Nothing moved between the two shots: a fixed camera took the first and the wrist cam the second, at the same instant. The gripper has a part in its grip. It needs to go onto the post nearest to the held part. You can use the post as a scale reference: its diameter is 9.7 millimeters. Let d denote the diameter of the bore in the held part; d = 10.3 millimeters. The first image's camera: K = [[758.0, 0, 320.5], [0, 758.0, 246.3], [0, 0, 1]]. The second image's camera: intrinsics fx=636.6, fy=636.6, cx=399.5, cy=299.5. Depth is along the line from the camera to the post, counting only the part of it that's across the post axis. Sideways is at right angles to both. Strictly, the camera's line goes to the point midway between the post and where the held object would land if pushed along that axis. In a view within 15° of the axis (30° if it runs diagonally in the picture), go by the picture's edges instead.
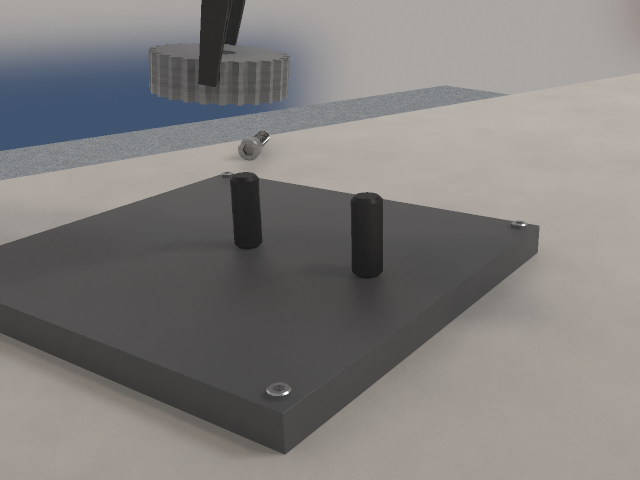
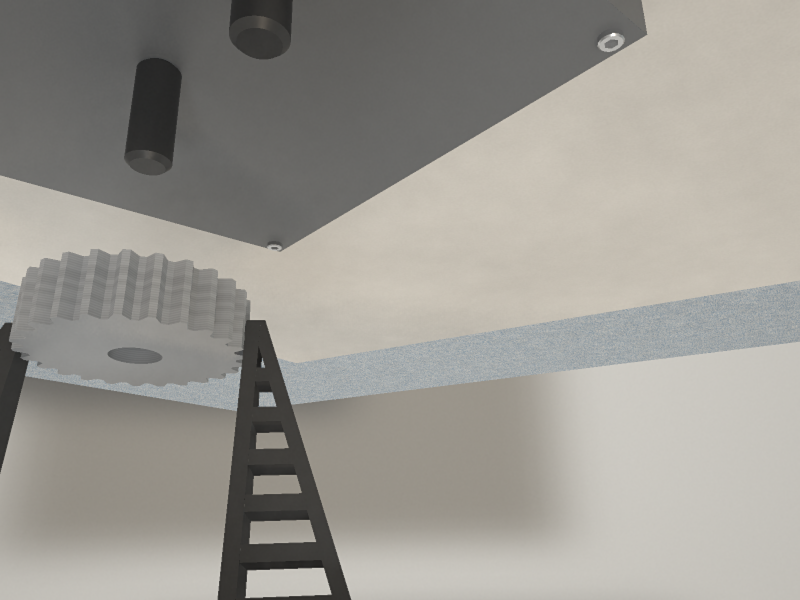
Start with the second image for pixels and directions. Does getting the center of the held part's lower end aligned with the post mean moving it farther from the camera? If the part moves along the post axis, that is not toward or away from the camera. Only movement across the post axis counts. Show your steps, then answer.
The second image: leading end at (142, 298), post at (147, 167)
The first image: leading end at (219, 92), post at (244, 174)
Let g be the gap along the axis, d the offset away from the second image's camera, and s the offset to the right in the second image
s ≈ 2.1 mm
In the second image it looks 27.0 mm out along the axis: 0.88 g + 0.47 d = 27.0
In the first image it looks -6.1 mm across the axis (right is positive): -0.9 d - 0.43 s = -6.1
Solving: g = 27.6 mm, d = 5.8 mm
Answer: No

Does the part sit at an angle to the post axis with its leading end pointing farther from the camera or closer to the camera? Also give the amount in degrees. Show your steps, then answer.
If it were straight, the part would be seen about 73° from end-on
It's seen about 67° from end-on
Its back end leans 73 - 67 = 6° closer to the camera, so its leading end points farther from the camera
Answer: Farther, 6 degrees

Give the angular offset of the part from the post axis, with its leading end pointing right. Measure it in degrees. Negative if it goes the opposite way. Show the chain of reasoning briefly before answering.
Leading end at (142, 298)
10 mm back along its center line: (136, 343)
If it were straight, that would be at (137, 345)
The difference has a component of 0.6 px left
At about 5.3 px/mm, that's 0.6 / 5.3 = 0.1 mm
Its back end leans asin(0.1 / 10) = 1° that way, so its leading end points right
Answer: 1
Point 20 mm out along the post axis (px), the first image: (240, 115)
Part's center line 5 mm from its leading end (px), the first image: (219, 76)
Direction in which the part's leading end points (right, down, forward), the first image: [-0.06, 0.93, 0.36]
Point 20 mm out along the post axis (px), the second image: (137, 253)
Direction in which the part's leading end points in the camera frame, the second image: [-0.04, -0.92, 0.40]
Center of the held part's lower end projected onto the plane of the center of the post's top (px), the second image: (156, 181)
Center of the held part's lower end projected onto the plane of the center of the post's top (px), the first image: (225, 175)

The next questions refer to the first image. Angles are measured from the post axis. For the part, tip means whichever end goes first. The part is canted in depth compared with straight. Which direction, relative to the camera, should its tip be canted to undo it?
Toward the camera

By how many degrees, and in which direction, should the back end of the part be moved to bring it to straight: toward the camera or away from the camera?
2°, away from the camera

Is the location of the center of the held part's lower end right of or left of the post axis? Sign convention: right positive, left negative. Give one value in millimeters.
-6.1
